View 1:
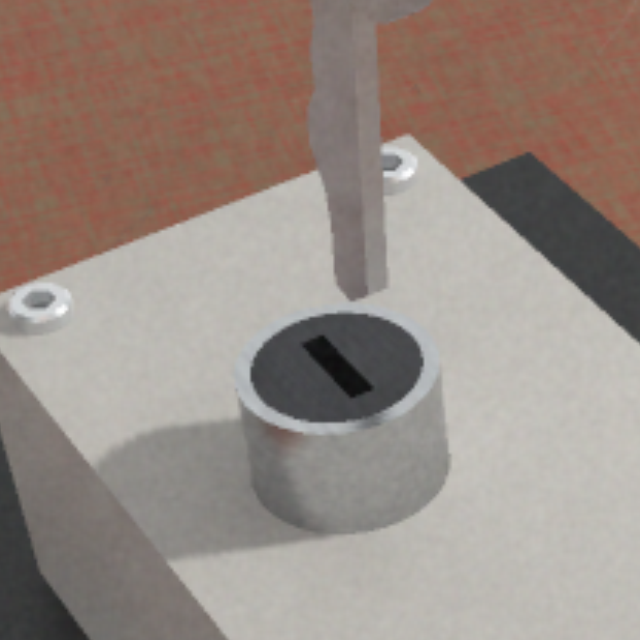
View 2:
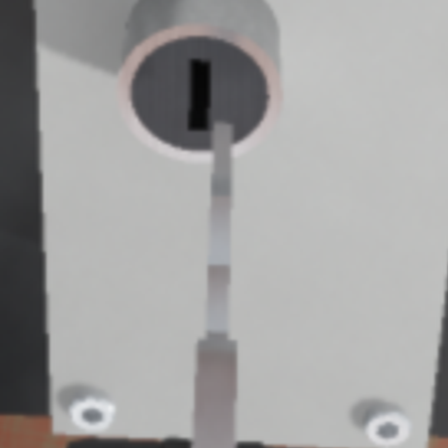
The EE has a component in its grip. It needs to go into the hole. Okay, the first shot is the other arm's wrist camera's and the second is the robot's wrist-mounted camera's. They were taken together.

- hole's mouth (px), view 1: (336, 366)
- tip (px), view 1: (353, 288)
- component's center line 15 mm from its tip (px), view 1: (343, 141)
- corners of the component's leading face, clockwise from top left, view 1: (335, 283), (355, 275), (370, 293), (350, 302)
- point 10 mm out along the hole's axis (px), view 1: (323, 267)
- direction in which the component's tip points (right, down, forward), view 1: [-0.03, 0.58, 0.81]
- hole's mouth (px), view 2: (199, 95)
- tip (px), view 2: (222, 132)
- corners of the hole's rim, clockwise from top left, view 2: (189, 58), (211, 59), (209, 130), (188, 129)
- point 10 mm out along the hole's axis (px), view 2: (196, 153)
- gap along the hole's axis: 7 mm
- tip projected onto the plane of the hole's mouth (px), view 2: (223, 94)
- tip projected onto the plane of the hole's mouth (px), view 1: (361, 354)
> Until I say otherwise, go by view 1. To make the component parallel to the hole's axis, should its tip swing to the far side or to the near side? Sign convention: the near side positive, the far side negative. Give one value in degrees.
7
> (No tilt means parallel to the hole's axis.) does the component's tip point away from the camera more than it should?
yes
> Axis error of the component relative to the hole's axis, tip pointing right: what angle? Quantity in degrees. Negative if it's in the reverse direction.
-3
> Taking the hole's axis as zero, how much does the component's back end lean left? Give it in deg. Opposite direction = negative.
-3
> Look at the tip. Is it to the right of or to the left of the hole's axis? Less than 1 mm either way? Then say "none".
right
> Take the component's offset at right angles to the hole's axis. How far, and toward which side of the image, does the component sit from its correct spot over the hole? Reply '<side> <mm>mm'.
right 2mm
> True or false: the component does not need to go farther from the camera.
True
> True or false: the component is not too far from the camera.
False
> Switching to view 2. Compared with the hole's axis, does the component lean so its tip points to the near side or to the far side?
near side
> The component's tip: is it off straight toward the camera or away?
Toward, by 7°.
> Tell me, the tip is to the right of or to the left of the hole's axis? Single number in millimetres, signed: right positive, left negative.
3
